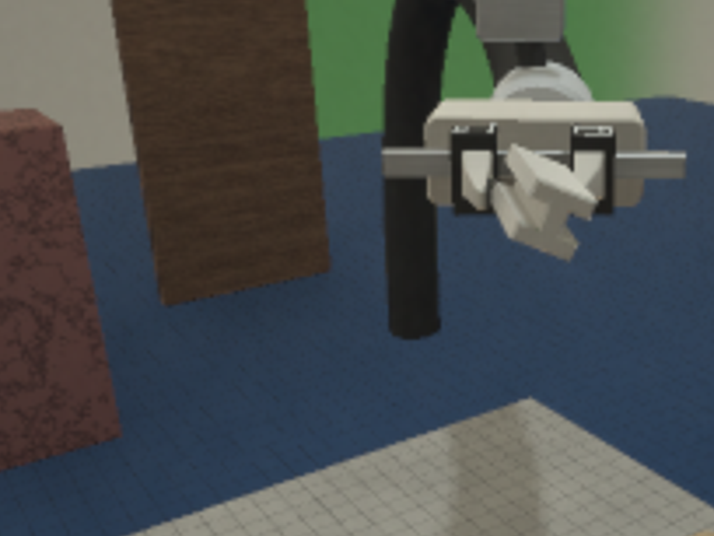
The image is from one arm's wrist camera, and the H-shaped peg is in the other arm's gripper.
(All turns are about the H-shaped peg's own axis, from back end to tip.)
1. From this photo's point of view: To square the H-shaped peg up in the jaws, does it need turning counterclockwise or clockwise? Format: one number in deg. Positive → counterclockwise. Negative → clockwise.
+25

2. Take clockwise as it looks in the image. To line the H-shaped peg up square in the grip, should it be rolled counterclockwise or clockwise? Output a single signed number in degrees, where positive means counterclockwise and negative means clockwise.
+25

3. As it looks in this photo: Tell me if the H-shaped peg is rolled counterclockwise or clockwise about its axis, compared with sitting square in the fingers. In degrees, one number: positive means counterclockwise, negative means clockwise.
-25

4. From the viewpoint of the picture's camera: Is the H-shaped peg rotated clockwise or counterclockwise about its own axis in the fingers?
clockwise

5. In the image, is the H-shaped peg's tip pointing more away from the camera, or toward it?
toward
